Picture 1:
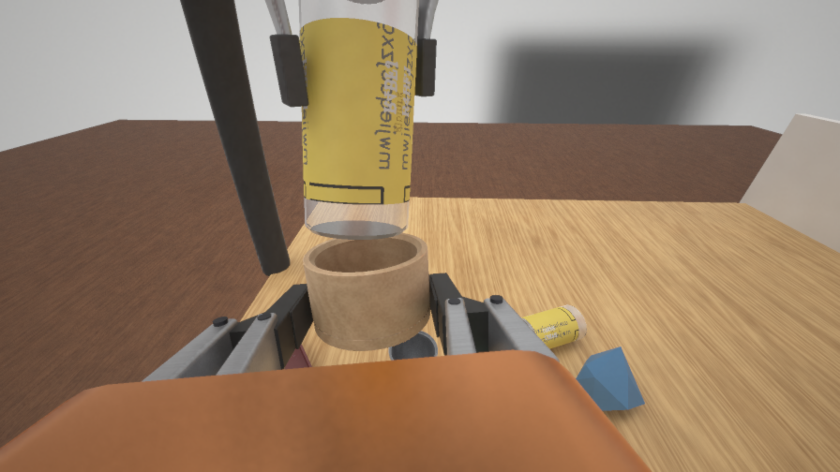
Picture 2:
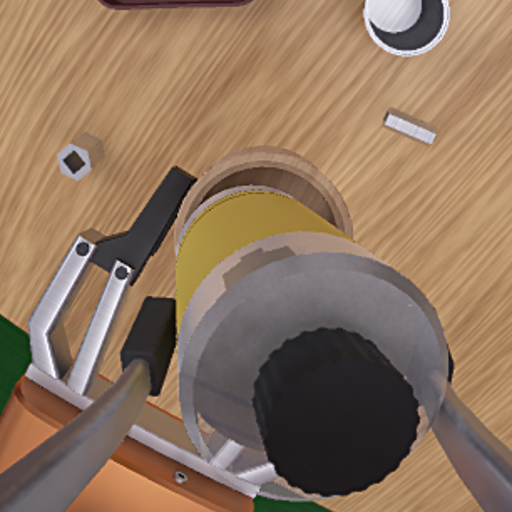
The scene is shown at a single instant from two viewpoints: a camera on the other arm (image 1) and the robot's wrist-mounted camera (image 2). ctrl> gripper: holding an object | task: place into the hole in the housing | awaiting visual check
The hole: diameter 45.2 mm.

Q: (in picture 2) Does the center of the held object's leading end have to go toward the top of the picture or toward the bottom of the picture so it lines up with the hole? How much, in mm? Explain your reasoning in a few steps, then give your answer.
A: Leading end at [250, 258], hole at [263, 242]
Gap along the axis ≈ 10.8 mm
Pushed straight in, it lands at [250, 250]
Its miss has a component of 7.3 px toward the bottom of the picture
Scale that way ≈ 3.26 px/mm
Offset = 7.3 / 3.26 = 2.2 mm
Final answer: 2.2 mm up

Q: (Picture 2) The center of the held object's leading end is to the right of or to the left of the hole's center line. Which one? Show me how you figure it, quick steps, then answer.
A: Leading end at [250, 258], hole at [263, 242]
Gap along the axis ≈ 10.8 mm
Pushed straight in, it lands at [250, 250]
Its miss has a component of 13.1 px to the left
Scale that way ≈ 3.34 px/mm
Offset = 13.1 / 3.34 = 3.9 mm
Final answer: left
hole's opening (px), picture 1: [366, 249]
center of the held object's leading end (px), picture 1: [357, 228]
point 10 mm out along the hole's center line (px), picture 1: [364, 227]
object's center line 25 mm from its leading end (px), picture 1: [358, 168]
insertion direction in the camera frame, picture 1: [0.06, 0.95, 0.31]
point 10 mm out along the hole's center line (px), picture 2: [264, 250]
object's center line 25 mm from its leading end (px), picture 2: [262, 282]
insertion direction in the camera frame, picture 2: [-0.06, -0.13, 0.99]
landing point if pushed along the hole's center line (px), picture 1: [360, 252]
